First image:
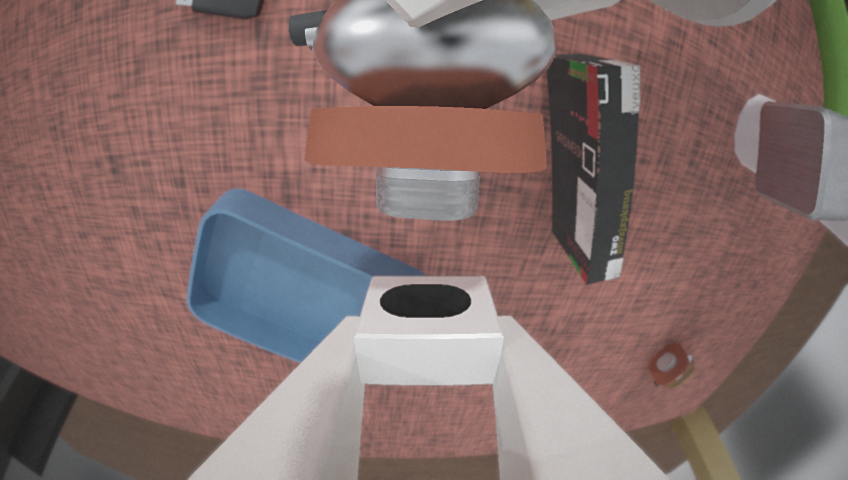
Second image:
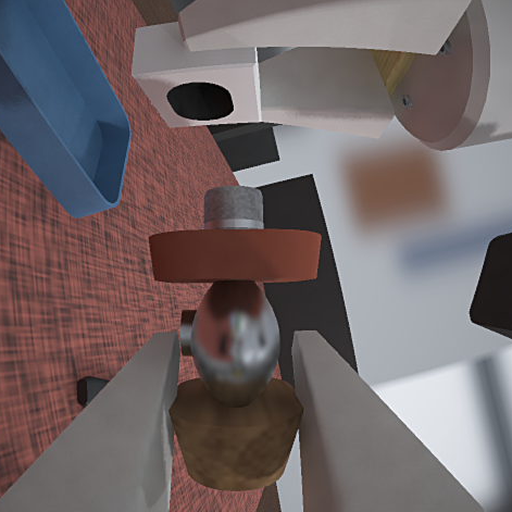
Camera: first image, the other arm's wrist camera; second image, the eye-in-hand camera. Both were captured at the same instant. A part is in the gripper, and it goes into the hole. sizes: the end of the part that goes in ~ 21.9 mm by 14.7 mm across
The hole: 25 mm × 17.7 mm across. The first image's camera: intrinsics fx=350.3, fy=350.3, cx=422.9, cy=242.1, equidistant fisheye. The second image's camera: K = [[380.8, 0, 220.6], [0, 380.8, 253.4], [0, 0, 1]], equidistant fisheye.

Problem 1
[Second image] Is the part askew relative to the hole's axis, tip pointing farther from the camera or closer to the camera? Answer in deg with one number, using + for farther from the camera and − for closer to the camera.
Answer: 2

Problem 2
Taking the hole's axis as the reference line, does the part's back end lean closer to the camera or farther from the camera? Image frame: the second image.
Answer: closer

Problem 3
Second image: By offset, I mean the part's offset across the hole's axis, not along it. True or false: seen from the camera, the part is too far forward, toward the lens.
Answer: True

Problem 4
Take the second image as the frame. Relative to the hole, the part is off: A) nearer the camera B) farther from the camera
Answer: A
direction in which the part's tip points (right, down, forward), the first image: [-0.02, 0.93, 0.38]
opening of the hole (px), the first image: (425, 299)

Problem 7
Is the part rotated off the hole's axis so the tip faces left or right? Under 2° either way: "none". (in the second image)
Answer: none
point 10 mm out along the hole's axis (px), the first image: (425, 266)

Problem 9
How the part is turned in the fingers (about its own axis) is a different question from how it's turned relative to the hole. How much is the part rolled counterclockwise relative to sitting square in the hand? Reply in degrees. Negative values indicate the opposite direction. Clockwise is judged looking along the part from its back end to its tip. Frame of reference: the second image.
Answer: -2
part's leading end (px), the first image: (426, 209)
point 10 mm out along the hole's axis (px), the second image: (201, 135)
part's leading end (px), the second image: (232, 196)
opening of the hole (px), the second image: (201, 103)

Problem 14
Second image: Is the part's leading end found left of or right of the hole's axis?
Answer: right

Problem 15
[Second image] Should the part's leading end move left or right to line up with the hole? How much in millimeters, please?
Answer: 8.4 mm left
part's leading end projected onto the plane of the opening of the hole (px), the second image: (231, 100)
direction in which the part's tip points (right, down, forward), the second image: [-0.01, -1.00, 0.10]
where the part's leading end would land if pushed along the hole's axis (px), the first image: (427, 317)

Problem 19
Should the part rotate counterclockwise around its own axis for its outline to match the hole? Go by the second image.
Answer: yes

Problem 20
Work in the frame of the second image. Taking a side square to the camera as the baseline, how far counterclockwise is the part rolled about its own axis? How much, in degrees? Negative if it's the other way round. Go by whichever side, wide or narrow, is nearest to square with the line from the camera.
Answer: -2
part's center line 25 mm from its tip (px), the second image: (234, 293)
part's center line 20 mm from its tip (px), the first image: (428, 115)

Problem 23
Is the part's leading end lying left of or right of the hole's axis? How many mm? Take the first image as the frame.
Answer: 0.4 mm right

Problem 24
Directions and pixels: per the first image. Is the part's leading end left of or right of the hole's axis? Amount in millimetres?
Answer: 0.4 mm right

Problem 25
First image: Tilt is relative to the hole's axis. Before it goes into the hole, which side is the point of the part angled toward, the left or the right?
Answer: It's angled toward the left.

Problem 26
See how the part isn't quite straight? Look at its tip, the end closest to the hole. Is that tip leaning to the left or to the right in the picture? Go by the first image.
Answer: Left
